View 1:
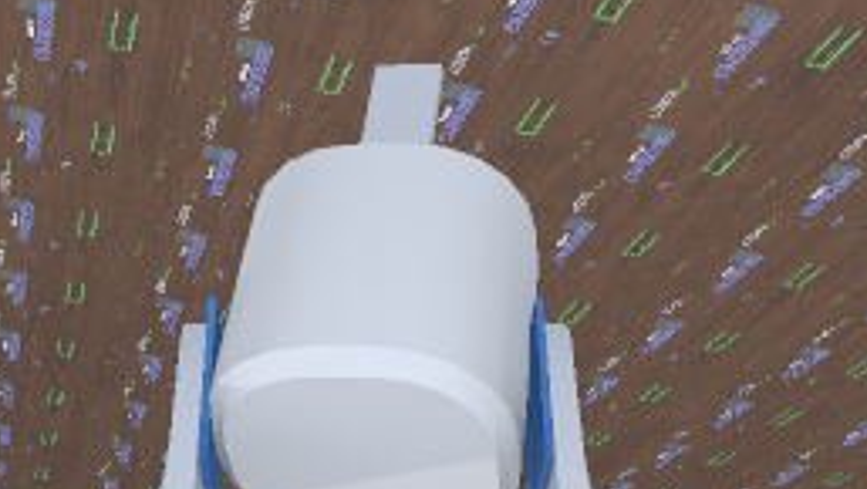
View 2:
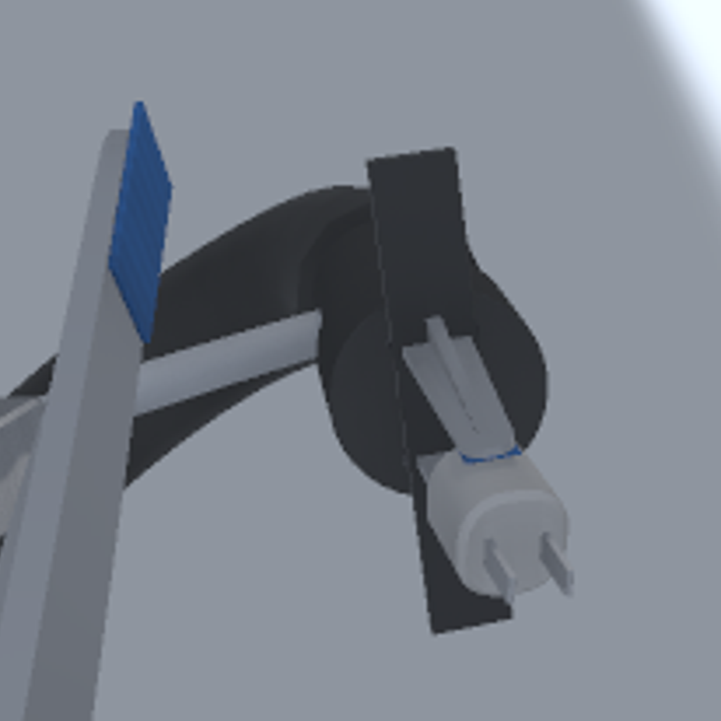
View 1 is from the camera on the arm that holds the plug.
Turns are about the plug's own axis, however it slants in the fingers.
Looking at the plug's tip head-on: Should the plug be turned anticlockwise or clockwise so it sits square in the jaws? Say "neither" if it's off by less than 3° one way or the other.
anticlockwise
